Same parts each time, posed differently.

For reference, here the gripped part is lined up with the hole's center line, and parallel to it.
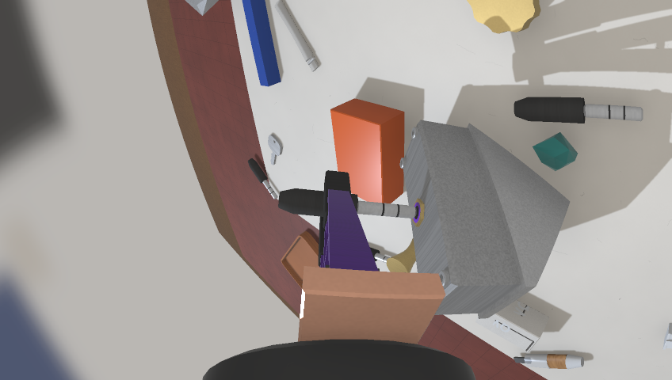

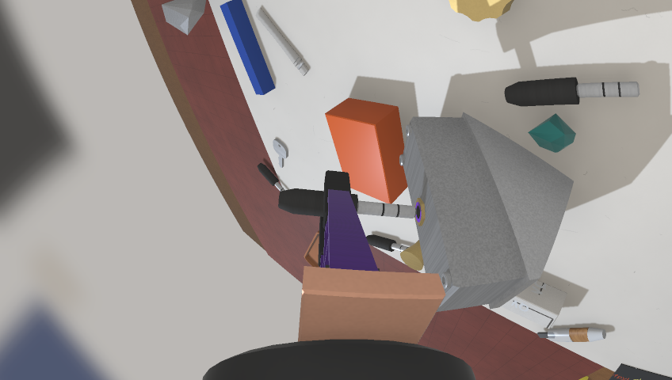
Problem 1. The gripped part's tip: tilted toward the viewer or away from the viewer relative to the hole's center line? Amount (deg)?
away, 4.0 degrees
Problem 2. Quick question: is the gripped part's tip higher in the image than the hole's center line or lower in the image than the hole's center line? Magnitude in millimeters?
lower, 0.1 mm
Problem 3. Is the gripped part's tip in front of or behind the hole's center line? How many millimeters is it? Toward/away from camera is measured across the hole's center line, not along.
in front, 1.5 mm
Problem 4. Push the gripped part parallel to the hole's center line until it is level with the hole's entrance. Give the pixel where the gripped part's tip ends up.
(419, 212)
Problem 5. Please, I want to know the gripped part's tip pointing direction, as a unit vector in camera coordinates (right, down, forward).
[0.99, 0.10, 0.08]
